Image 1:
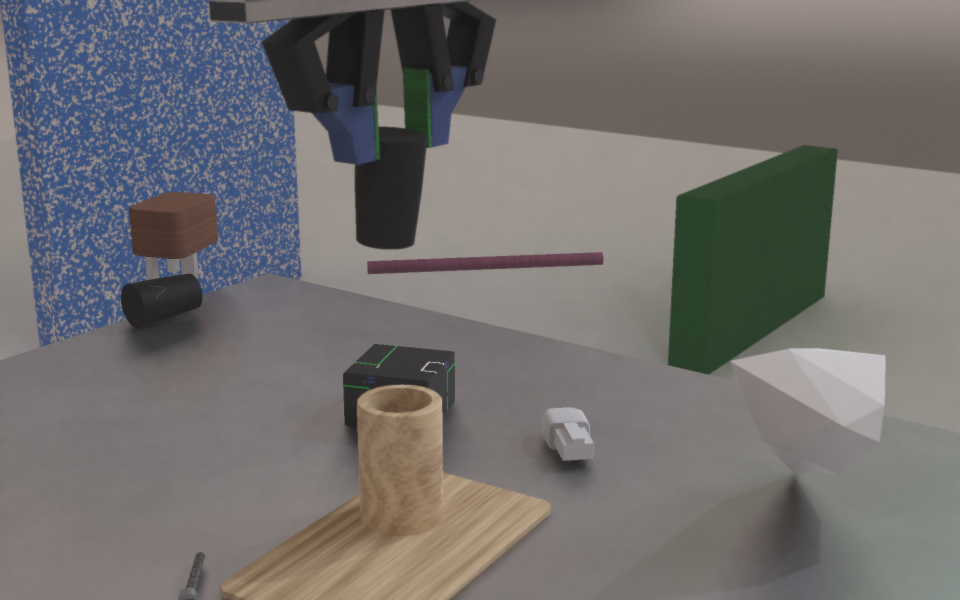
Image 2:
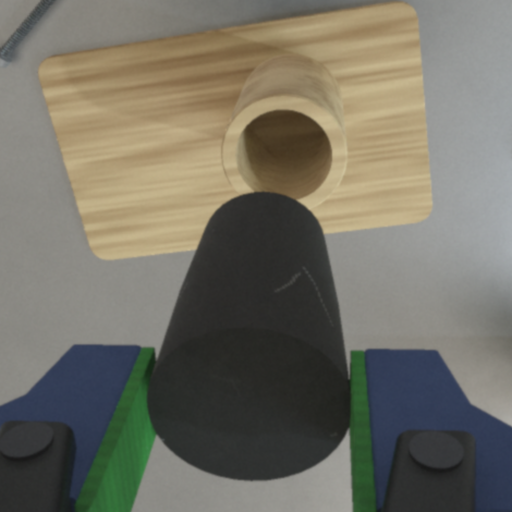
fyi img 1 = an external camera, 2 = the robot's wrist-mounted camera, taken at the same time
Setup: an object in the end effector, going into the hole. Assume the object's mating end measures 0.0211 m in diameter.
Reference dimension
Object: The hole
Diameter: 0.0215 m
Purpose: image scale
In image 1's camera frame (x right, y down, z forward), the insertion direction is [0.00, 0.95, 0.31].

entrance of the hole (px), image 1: [399, 400]
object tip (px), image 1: [385, 240]
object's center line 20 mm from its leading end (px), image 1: [388, 179]
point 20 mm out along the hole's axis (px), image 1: [398, 342]
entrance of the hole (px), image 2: [283, 156]
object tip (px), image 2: [264, 246]
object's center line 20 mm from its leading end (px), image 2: [256, 328]
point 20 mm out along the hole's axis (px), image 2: [278, 190]
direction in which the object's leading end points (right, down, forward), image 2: [0.03, -0.50, 0.87]
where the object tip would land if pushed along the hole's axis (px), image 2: [282, 137]
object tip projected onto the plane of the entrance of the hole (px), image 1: [388, 396]
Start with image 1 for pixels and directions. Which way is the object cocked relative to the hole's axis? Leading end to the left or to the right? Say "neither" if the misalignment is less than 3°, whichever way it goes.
left
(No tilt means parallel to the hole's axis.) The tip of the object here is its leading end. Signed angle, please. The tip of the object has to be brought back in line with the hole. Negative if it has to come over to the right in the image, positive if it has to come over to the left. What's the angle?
-4.3°
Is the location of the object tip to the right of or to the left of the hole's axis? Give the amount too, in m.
0.0035 m left
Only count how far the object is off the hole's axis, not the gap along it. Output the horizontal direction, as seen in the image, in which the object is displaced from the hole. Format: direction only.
left
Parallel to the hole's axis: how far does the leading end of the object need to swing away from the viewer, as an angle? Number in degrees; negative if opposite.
-2.1
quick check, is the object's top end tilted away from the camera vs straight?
no
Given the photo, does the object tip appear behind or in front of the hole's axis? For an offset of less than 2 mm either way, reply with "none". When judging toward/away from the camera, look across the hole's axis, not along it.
behind
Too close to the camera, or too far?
Too far.
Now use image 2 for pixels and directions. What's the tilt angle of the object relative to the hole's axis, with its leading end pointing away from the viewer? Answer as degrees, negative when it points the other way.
-4.3
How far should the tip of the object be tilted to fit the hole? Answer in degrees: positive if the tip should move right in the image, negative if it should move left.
+2.2°
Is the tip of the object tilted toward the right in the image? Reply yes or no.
no
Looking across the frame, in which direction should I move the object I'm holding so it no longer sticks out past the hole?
To the right.
